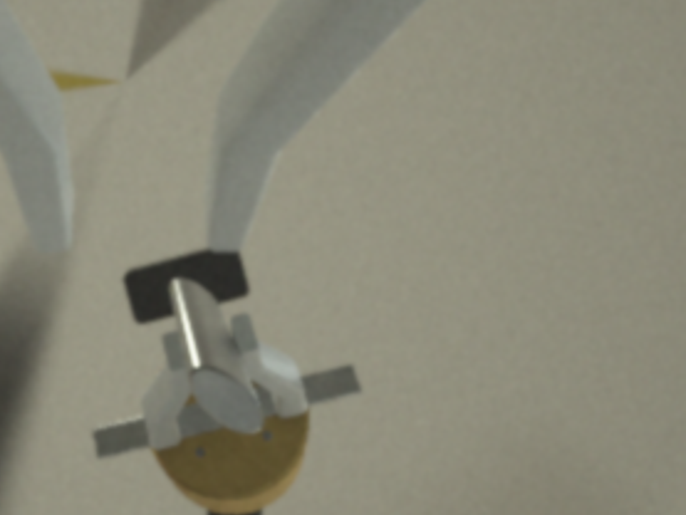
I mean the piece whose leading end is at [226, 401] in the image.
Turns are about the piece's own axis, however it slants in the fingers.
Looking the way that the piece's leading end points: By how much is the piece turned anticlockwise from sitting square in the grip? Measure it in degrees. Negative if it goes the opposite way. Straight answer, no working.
-31
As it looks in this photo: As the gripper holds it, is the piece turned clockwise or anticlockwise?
Anticlockwise
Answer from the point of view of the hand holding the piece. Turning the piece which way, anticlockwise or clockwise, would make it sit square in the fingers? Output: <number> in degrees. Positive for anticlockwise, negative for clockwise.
+31
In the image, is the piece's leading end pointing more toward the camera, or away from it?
Toward
